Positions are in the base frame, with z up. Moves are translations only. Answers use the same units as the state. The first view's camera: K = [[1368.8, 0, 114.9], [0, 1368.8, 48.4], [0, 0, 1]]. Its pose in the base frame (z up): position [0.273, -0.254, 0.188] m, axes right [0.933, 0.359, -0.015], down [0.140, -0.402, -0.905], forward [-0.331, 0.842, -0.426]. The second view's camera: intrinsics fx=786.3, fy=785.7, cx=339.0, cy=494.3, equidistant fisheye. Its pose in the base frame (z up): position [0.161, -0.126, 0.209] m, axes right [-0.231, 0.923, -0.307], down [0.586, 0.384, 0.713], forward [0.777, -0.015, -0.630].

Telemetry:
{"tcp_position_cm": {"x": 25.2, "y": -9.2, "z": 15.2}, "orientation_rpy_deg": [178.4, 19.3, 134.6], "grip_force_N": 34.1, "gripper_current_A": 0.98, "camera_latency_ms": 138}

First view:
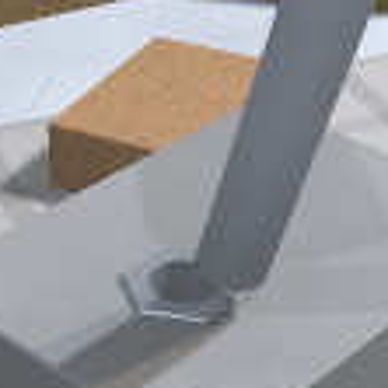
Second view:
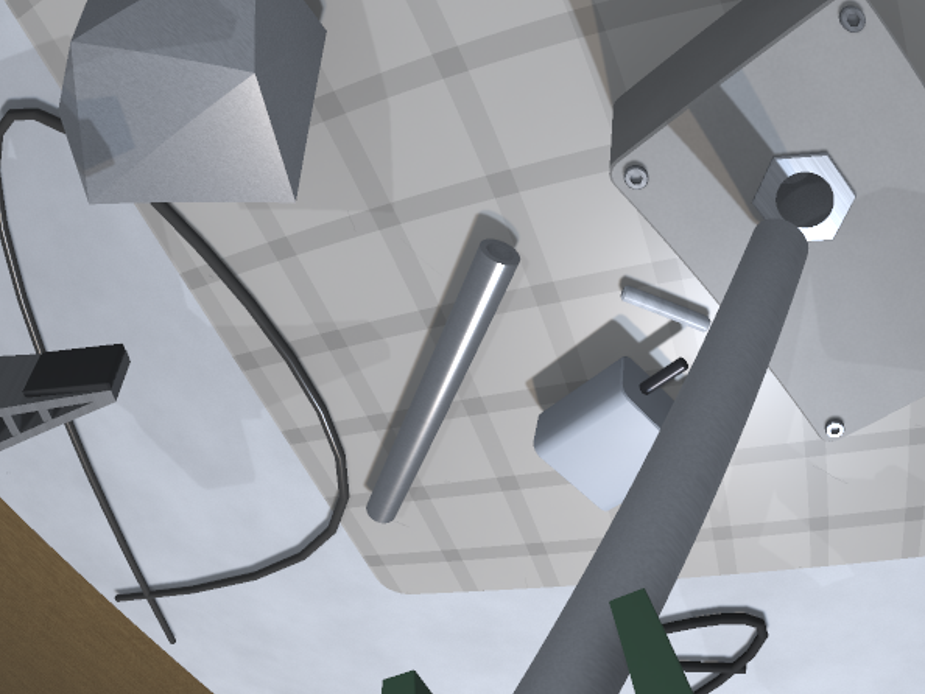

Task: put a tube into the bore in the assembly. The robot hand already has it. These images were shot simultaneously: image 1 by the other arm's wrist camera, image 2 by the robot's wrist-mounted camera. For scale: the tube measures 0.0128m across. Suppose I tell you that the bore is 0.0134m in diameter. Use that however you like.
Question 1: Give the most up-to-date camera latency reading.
138 ms
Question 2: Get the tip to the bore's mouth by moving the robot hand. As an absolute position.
{"x": 24.3, "y": -9.0, "z": 14.4}
